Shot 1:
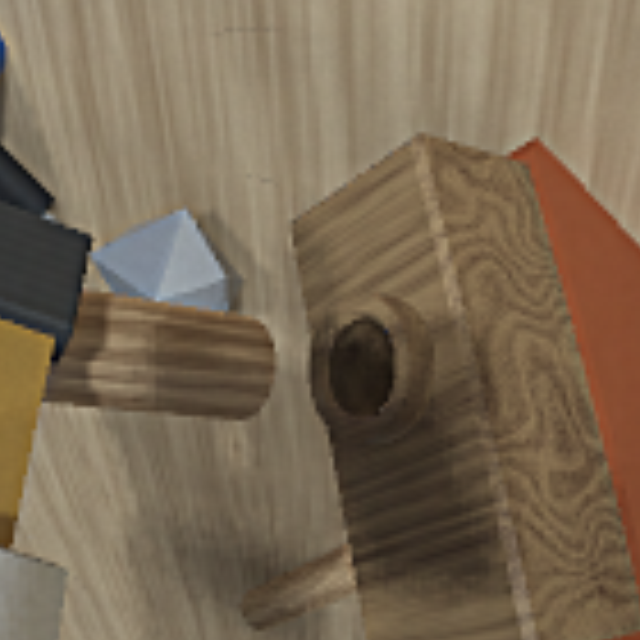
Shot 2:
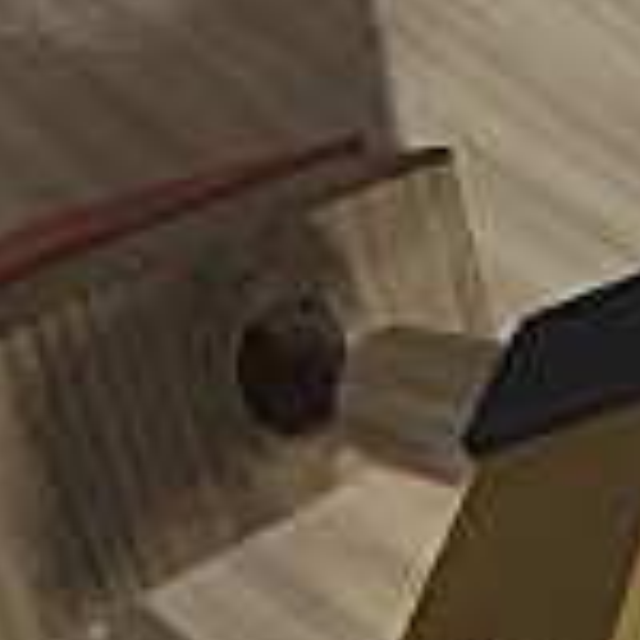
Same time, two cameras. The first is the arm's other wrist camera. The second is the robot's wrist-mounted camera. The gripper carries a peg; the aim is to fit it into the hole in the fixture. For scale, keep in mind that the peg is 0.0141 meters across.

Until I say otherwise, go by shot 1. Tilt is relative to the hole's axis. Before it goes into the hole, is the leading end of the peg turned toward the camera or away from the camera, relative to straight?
away

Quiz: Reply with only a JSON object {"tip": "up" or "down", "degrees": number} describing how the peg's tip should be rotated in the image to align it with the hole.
{"tip": "up", "degrees": 2}

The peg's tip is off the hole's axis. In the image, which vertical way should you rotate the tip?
Up

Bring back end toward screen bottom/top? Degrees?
Toward screen bottom, 2°

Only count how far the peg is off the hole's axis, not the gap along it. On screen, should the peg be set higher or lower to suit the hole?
higher

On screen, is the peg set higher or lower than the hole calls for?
lower

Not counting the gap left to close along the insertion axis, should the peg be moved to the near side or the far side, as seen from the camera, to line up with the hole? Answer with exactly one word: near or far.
far

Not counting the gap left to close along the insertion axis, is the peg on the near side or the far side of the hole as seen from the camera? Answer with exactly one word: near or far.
near
